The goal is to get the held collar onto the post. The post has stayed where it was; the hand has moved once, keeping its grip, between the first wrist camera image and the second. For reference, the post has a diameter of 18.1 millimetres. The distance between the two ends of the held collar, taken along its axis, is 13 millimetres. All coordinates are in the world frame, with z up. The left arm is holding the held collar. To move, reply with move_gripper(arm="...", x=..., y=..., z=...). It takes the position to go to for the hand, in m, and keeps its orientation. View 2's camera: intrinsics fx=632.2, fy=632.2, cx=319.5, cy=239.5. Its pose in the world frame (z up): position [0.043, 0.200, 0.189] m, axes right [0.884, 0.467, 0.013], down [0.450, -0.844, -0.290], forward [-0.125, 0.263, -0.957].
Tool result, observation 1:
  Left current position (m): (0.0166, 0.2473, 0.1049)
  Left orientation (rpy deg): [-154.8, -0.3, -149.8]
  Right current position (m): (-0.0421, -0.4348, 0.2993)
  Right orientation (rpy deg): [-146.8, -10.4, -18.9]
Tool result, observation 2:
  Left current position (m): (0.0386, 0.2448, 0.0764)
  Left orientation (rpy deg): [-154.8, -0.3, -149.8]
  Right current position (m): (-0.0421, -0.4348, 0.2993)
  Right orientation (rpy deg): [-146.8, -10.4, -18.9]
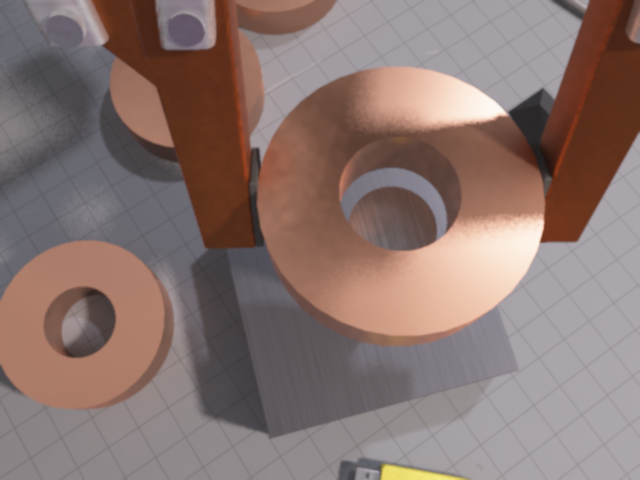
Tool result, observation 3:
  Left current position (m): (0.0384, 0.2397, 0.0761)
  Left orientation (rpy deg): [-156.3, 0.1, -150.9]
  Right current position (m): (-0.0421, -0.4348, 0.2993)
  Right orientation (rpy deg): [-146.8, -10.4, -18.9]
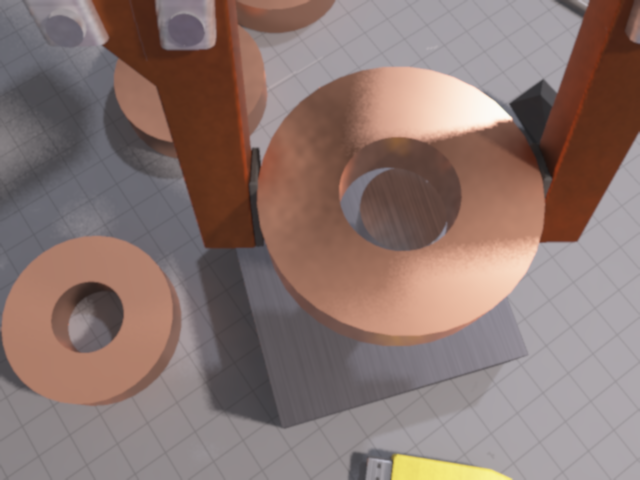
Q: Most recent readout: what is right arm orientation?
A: [-146.8, -10.4, -18.9]

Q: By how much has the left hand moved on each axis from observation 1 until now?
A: (0.0218, -0.0076, -0.0288)

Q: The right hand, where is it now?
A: (-0.0421, -0.4348, 0.2993)
